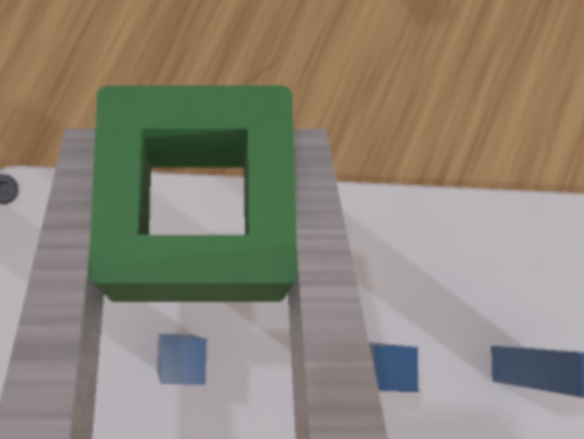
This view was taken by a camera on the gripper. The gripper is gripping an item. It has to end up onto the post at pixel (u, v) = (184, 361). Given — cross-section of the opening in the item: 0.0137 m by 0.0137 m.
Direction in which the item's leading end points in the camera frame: [0.00, 0.34, 0.94]
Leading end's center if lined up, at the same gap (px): (192, 369)
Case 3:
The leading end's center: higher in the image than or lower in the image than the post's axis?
Higher
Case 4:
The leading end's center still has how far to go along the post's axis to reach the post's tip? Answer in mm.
Unclear from nearly end-on: probably 20 to 37 mm. A side view would help.
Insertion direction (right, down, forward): [-0.08, 0.25, 0.97]
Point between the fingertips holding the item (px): (196, 157)
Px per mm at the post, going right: 6.0
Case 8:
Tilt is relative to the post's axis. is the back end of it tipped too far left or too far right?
left
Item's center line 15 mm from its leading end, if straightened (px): (203, 201)
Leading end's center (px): (197, 213)
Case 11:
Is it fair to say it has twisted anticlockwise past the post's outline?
Yes
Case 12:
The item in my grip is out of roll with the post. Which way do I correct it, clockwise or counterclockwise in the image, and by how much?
Clockwise, by 1.9°.
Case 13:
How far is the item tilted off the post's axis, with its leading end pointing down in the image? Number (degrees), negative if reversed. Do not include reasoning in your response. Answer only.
5.8
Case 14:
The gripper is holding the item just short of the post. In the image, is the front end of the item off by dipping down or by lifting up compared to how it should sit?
down
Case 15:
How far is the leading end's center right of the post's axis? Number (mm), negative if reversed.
0.6
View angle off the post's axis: 3.5°
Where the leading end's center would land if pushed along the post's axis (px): (188, 229)
